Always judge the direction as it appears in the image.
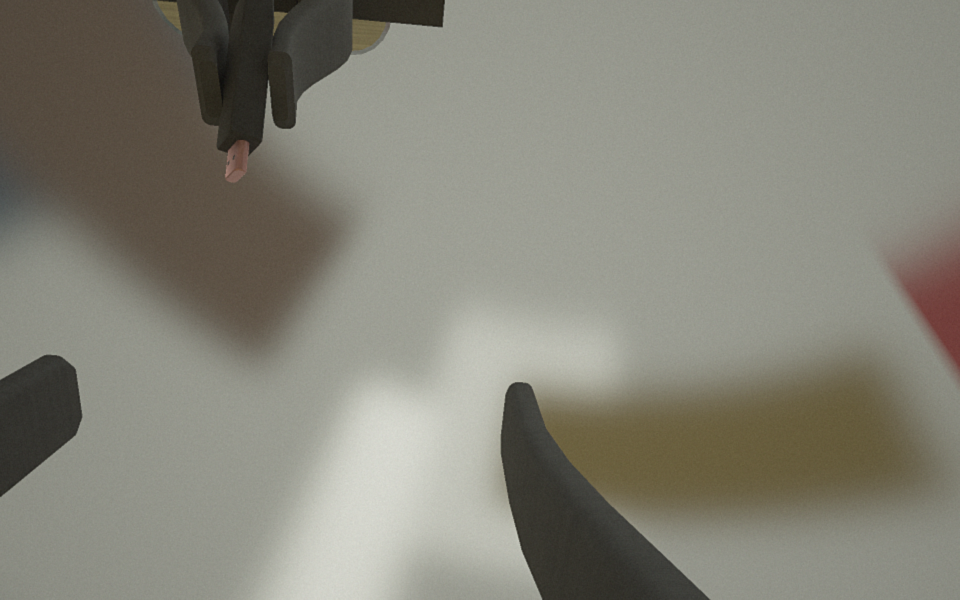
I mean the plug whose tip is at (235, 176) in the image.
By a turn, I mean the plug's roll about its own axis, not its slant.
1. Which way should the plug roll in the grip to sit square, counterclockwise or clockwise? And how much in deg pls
counterclockwise, 26°
